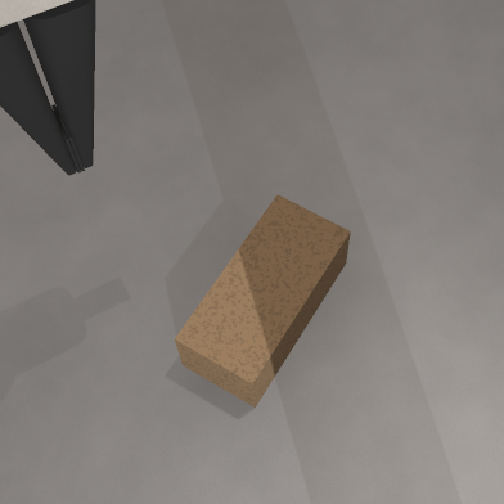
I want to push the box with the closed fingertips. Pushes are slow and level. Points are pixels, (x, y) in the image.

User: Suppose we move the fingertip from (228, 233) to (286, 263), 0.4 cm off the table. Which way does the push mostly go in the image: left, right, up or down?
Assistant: right

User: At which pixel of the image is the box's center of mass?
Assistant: (266, 298)

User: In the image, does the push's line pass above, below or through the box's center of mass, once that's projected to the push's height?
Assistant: Above it

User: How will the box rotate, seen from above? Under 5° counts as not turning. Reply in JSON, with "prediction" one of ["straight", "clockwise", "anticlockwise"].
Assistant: {"prediction": "clockwise"}
